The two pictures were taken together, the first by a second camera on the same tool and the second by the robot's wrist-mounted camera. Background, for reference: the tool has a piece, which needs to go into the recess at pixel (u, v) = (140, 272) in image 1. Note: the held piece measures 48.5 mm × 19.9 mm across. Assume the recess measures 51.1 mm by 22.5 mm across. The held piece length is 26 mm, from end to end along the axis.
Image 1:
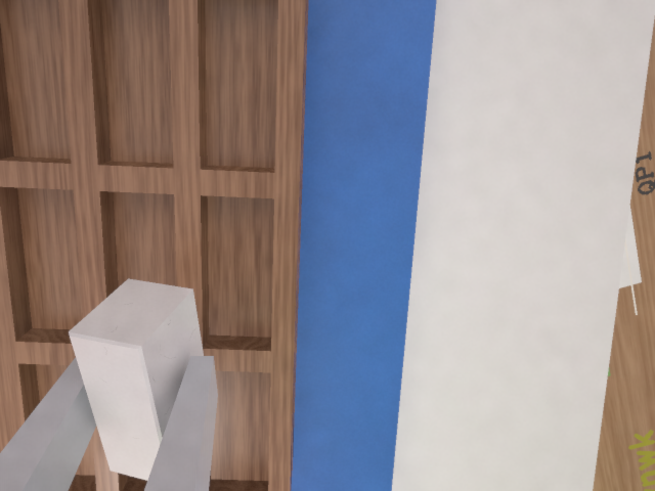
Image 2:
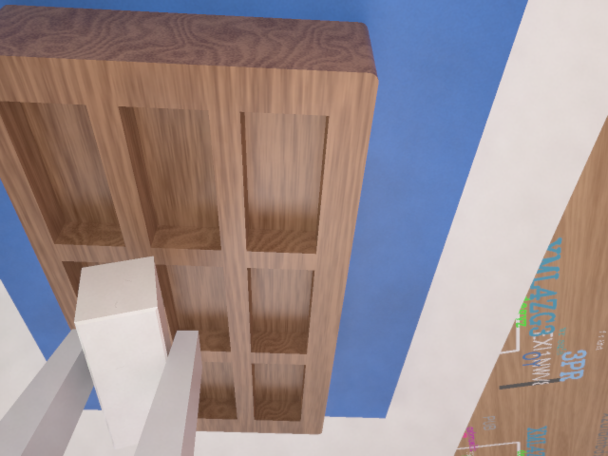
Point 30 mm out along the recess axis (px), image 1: (104, 308)
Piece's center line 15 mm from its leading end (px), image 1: (146, 387)
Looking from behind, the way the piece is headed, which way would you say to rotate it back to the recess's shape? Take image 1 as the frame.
Clockwise.
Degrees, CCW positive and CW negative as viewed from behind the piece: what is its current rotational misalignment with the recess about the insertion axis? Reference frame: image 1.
2°
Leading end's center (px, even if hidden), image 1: (174, 352)
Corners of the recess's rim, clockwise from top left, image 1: (99, 191), (174, 194), (178, 347), (109, 345)
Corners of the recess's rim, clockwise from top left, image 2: (154, 264), (223, 266), (231, 351), (174, 350)
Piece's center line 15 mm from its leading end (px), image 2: (134, 357)
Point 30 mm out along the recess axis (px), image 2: (181, 387)
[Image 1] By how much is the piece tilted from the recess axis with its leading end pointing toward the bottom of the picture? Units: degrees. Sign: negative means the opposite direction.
-13
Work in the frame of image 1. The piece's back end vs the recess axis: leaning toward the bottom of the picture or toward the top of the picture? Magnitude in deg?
13 degrees down
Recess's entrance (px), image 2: (196, 312)
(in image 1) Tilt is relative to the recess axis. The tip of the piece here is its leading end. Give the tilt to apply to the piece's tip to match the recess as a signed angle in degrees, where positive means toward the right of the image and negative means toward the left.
-17°
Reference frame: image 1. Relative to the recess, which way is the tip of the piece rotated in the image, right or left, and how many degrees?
Right, 17 degrees
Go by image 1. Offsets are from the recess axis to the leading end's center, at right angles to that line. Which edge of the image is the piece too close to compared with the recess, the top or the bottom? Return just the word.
bottom
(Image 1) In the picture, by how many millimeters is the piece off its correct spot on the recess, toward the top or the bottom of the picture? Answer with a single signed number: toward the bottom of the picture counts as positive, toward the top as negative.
+18 mm
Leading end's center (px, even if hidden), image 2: (133, 324)
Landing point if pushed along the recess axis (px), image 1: (189, 326)
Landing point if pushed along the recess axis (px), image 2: (147, 279)
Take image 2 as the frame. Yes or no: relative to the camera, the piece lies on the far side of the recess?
No
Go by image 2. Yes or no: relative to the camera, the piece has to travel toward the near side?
No
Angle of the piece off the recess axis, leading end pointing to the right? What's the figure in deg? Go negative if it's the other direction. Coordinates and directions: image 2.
-12
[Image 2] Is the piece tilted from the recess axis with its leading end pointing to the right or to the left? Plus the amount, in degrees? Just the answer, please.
12 degrees left
